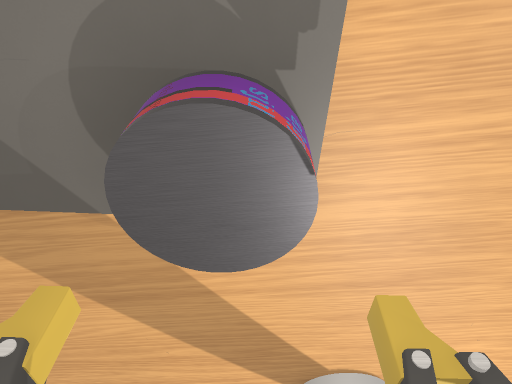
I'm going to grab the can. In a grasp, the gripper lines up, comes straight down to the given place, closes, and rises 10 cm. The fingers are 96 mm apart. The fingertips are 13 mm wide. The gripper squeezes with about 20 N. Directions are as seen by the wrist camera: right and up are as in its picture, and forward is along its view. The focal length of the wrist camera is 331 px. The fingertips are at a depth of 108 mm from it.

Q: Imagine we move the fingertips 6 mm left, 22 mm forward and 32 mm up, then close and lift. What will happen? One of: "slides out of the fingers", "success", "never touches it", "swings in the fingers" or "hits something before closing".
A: never touches it

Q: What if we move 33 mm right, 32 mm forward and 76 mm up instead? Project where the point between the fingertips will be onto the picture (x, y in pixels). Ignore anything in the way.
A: [308, 97]

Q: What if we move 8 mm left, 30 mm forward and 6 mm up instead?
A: [209, 264]

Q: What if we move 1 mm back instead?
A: [222, 303]

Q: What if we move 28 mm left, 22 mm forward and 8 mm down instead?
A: [157, 304]

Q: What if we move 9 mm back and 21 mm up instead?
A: [220, 243]

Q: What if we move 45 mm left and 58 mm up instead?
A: [85, 123]

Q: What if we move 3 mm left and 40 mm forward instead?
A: [225, 273]
